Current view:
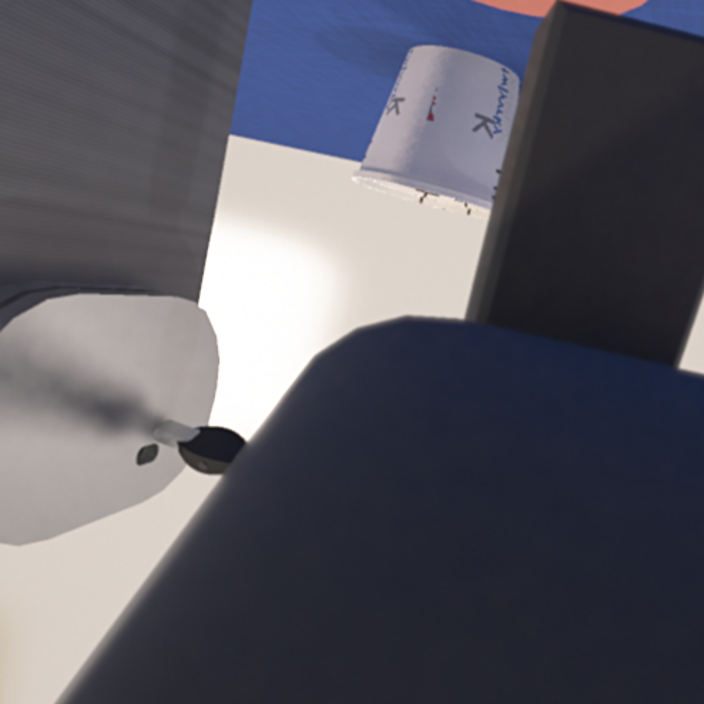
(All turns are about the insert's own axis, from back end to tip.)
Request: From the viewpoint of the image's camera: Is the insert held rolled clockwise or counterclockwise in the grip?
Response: counterclockwise
